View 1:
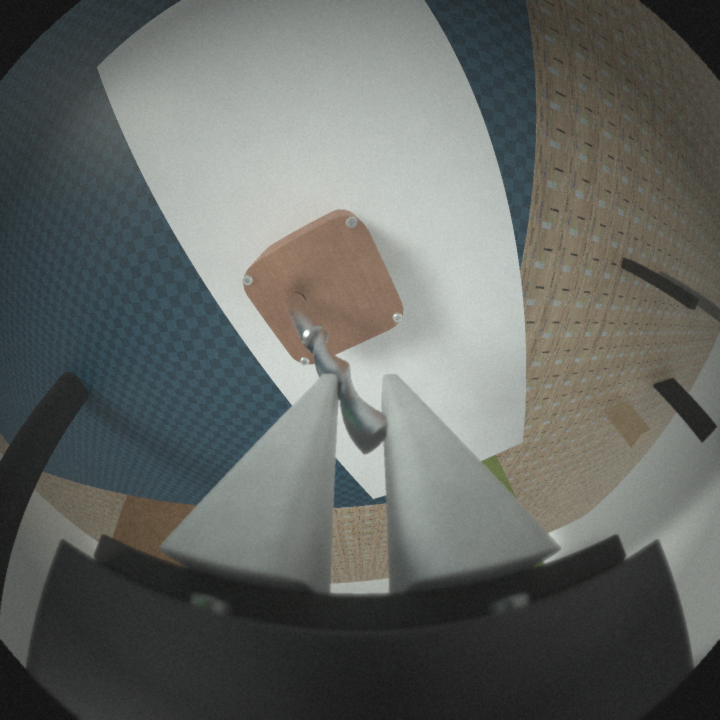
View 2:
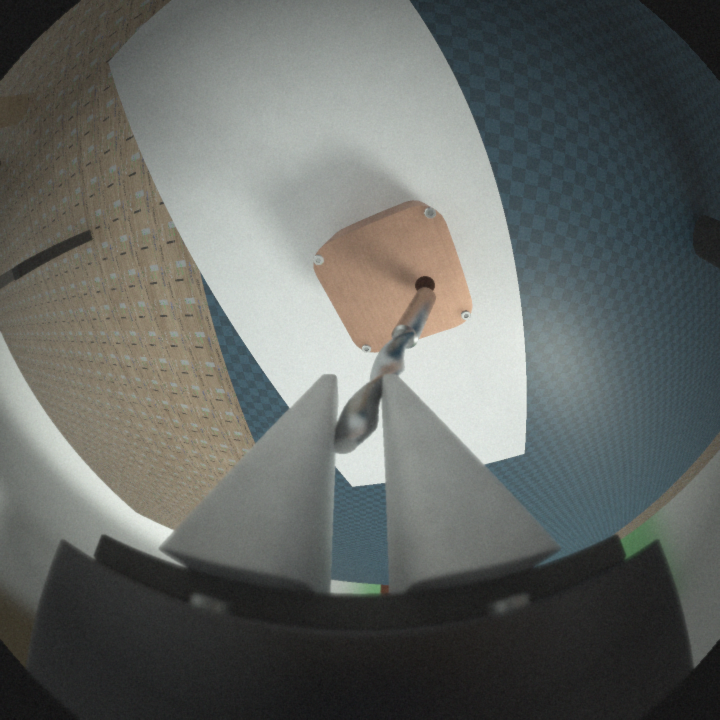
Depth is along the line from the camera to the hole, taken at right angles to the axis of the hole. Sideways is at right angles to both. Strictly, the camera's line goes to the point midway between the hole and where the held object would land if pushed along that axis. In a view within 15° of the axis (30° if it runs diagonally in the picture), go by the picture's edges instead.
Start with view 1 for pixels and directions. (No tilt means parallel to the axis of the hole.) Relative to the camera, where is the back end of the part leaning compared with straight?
Toward the camera
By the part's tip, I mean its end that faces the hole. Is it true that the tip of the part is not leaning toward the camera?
Yes
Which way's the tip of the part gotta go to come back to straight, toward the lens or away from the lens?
Toward
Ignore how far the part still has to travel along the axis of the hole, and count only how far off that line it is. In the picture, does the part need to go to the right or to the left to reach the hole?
It needs to go to the right.
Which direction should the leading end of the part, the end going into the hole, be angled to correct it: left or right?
right
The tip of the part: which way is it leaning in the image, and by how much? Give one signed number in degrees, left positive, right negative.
15.5°
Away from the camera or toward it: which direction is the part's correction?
Away from the camera.
